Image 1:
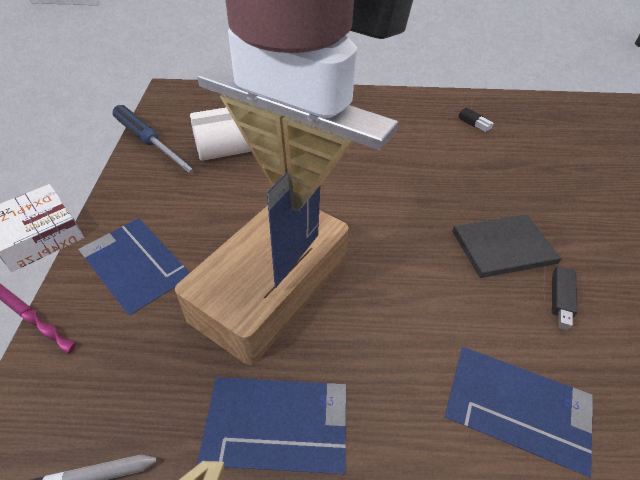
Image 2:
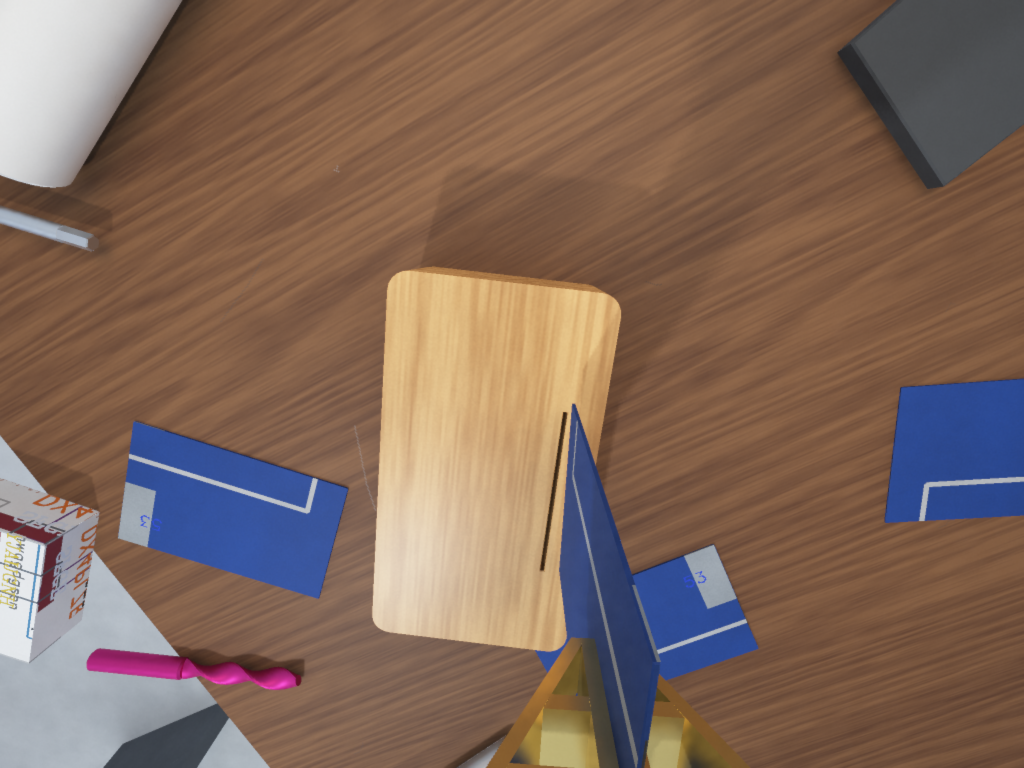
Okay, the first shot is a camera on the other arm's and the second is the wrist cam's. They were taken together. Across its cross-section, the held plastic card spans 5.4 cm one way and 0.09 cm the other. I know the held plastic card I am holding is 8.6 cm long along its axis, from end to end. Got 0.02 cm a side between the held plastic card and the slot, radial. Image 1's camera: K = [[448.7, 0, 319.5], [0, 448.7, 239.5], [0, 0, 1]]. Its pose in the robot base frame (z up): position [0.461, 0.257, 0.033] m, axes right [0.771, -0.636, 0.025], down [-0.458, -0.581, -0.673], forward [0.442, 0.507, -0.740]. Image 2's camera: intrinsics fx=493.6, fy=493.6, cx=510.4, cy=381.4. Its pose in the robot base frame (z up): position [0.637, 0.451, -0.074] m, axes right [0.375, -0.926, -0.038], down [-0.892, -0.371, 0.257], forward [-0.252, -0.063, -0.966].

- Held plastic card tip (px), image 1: (297, 260)
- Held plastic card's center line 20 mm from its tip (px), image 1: (297, 241)
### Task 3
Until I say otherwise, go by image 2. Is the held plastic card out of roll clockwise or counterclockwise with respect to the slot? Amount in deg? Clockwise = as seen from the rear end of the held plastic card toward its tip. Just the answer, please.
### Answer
4° counterclockwise
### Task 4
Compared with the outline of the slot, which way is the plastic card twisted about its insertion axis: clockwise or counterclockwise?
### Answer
It's twisted counterclockwise.
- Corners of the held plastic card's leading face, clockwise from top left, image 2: (571, 407), (574, 407), (562, 565), (559, 565)
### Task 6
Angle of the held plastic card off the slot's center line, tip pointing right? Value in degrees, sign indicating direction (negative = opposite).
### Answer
-1
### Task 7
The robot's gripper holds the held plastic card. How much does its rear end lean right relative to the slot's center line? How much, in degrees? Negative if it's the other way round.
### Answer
1
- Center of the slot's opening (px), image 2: (553, 495)
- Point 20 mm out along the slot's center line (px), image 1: (288, 252)
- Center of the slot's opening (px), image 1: (289, 271)
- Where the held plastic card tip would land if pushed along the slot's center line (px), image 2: (564, 478)
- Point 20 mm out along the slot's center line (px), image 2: (556, 530)
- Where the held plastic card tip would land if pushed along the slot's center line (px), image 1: (297, 267)
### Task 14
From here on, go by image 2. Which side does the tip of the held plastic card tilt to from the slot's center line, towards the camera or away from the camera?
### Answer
Towards
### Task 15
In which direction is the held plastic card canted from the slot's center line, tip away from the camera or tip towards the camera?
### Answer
Towards
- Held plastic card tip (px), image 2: (566, 490)
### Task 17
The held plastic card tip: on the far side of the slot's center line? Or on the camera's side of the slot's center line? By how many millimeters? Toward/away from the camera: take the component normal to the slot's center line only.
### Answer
5.2 mm to the camera's side
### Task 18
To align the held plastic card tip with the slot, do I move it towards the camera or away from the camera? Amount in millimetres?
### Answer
5.2 mm away
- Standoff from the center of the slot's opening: 8.1 mm
